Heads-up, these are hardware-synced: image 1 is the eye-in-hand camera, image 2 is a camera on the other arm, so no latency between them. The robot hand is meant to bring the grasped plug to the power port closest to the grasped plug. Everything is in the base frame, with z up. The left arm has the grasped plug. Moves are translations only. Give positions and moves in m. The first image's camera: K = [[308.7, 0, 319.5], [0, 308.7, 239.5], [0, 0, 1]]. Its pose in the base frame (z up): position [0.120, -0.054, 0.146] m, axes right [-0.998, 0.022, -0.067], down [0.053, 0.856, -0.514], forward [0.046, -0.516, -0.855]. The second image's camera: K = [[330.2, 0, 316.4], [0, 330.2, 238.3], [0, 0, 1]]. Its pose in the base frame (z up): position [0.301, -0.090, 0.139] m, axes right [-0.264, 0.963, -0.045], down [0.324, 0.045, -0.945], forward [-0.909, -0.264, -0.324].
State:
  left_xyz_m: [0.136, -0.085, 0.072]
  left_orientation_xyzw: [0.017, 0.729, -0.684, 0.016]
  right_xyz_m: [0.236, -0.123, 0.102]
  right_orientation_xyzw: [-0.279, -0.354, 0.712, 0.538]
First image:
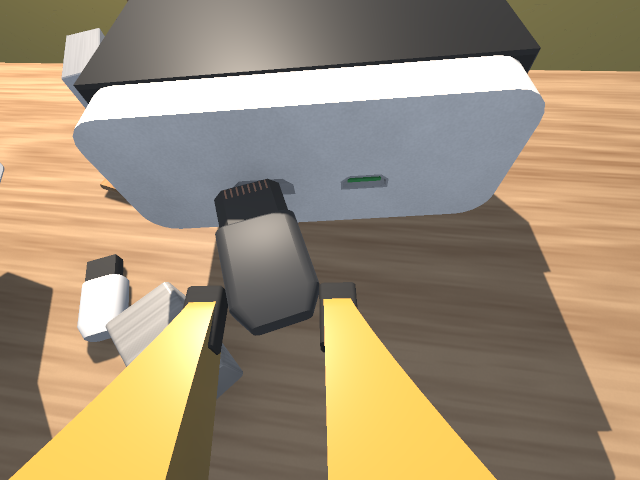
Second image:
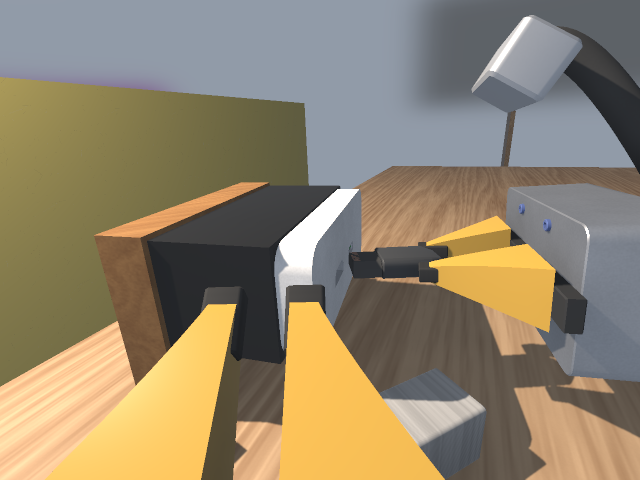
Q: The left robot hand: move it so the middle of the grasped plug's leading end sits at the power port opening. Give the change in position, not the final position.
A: [-0.003, -0.007, -0.006]
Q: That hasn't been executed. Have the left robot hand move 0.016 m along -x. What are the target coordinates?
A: [0.120, -0.085, 0.072]
